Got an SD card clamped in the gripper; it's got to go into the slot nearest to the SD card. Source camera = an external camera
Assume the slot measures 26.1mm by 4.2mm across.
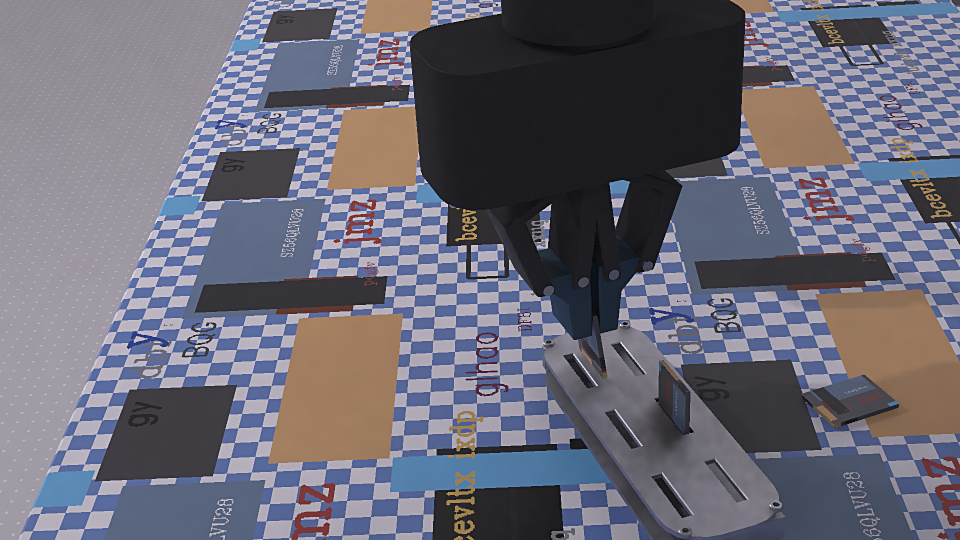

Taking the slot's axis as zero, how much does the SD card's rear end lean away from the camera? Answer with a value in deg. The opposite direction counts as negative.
-3
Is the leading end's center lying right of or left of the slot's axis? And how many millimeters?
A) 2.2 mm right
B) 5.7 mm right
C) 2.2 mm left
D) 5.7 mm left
B
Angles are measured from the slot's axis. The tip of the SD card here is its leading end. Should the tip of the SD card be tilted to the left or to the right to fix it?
The tip should be tilted to the left.
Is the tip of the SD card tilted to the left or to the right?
The tip is tilted to the right.
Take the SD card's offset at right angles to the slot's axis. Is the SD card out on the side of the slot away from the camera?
Yes
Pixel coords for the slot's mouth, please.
x=580, y=370
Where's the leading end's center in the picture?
x=593, y=363
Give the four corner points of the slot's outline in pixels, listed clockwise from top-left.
x=564, y=355, x=573, y=353, x=596, y=385, x=587, y=387
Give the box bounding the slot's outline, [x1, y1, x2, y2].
[564, 353, 596, 387]
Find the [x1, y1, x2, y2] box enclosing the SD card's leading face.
[579, 348, 607, 379]
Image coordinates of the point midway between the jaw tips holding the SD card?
x=584, y=321
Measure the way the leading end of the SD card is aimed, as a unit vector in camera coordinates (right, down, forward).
[0.18, 0.82, 0.54]
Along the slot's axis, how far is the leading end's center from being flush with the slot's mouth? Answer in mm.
1.7 mm
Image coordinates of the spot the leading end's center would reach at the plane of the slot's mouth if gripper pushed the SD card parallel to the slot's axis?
x=593, y=366
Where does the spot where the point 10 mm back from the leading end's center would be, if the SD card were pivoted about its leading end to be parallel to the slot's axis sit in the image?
x=593, y=343
